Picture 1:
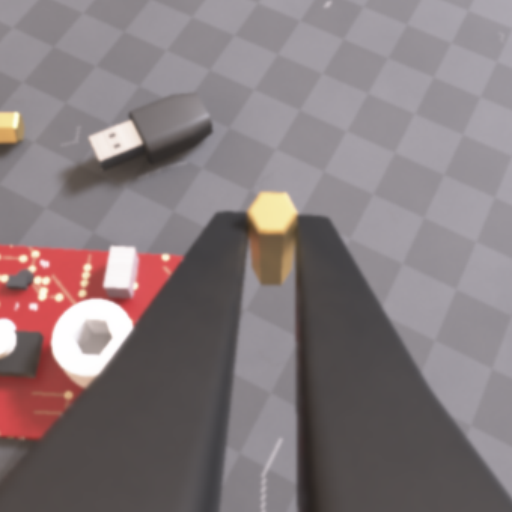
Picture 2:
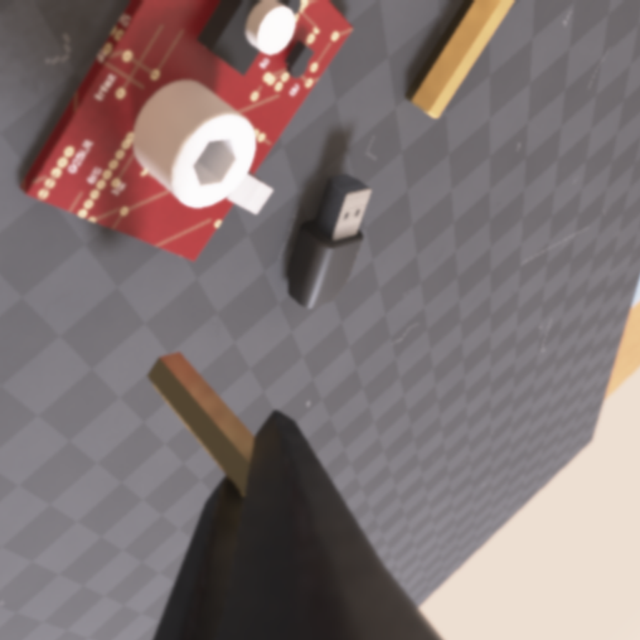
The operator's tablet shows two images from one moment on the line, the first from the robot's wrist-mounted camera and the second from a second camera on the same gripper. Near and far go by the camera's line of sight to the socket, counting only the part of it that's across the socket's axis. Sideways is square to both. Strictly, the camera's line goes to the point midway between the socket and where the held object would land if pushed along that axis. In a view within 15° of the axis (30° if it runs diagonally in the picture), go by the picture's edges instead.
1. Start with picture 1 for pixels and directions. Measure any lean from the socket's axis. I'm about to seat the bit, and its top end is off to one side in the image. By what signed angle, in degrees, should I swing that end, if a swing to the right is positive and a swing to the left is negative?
3°
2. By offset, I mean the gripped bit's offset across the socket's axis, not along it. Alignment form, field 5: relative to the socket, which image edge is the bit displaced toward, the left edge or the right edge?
Right edge
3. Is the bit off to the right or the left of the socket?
It's off to the right.
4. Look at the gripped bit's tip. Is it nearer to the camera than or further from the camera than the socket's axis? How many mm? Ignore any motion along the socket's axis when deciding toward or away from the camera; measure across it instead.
further, 3.2 mm
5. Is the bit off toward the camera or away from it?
away
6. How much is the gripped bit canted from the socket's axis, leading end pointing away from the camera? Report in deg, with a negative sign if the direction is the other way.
6
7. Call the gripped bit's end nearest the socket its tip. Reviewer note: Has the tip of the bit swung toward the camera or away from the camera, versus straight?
The tip has swung 6° away from the camera.
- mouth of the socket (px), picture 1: [91, 337]
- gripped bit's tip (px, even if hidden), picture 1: [271, 269]
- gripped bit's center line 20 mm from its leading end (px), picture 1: [272, 243]
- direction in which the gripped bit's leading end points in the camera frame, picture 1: [-0.03, 0.39, 0.92]
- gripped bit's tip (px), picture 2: [165, 368]
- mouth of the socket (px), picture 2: [215, 162]
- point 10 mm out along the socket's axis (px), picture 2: [253, 193]
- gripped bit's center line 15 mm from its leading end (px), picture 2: [206, 416]
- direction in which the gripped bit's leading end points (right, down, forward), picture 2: [-0.57, -0.60, 0.56]
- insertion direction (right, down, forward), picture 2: [-0.63, -0.63, 0.46]
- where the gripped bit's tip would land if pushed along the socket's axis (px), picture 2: [155, 357]
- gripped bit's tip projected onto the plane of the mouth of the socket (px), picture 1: [271, 274]
